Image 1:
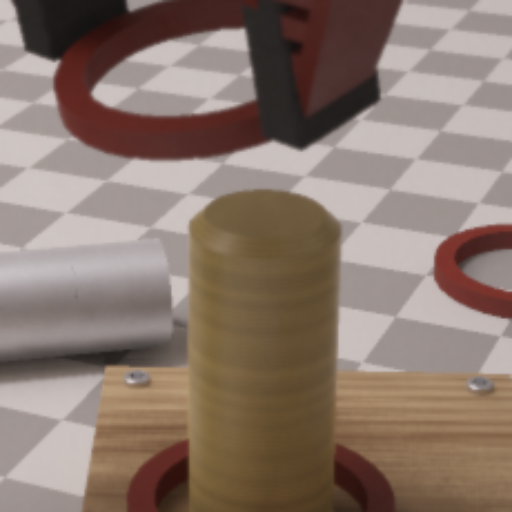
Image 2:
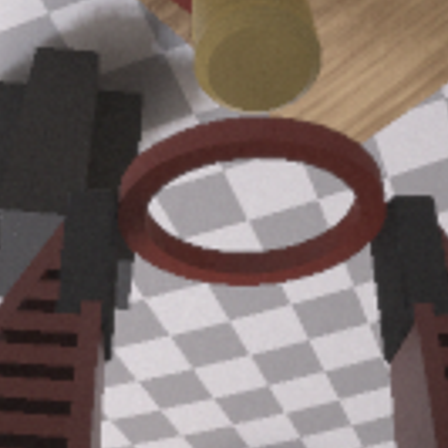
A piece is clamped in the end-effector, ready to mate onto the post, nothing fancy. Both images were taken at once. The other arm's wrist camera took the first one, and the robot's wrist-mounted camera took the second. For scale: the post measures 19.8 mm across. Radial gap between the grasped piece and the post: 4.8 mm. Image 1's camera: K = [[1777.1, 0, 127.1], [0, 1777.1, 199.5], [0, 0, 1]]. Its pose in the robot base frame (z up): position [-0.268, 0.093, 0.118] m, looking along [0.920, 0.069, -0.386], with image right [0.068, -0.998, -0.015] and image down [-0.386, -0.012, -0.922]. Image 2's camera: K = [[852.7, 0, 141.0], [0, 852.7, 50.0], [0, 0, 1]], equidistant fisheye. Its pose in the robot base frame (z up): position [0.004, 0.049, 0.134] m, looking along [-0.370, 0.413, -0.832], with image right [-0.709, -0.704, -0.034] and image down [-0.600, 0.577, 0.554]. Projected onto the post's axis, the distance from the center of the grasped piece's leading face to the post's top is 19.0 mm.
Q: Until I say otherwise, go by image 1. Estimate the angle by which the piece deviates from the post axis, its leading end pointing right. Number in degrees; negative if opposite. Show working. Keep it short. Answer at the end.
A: Leading end at (207, 84)
10 mm back along its center line: (193, 11)
If it were straight, that would be at (207, 5)
The difference has a component of 13.3 px left
At about 8.35 px/mm, that's 13.3 / 8.35 = 1.6 mm
Its back end leans asin(1.6 / 10) = 9° that way, so its leading end points right
So: 9
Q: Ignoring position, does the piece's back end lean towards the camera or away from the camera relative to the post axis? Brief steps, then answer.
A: If it were straight, the piece would be seen about 71° from end-on
It's seen about 63° from end-on
Its back end leans 71 - 63 = 8° towards the camera, so its leading end points away from the camera
So: towards
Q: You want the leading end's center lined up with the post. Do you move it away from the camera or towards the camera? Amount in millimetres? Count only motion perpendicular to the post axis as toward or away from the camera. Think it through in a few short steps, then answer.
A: Image 1: leading end at (207, 84), post at (265, 212)
Image 2: leading end at (251, 198), post at (259, 70)
Let g be the gap along the axis, d the offset away from image 1's camera, and s the offset to the right in image 1
s ≈ -7.4 mm
In image 1 it looks 15.6 mm out along the axis: 0.92 g + 0.39 d + 0.01 s = 15.6
In image 2 it looks 17.5 mm out along the axis: 0.58 g - 0.67 d - 0.46 s = 17.5
Solving: g = 19.0 mm, d = -4.6 mm
So: 4.6 mm away
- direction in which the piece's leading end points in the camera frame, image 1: [0.18, 0.84, 0.50]
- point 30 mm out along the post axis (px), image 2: (277, 209)
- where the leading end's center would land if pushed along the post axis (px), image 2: (243, 114)
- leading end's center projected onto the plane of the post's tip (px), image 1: (206, 226)
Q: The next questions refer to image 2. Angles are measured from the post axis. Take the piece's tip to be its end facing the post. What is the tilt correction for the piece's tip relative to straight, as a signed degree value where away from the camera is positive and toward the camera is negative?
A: +12°
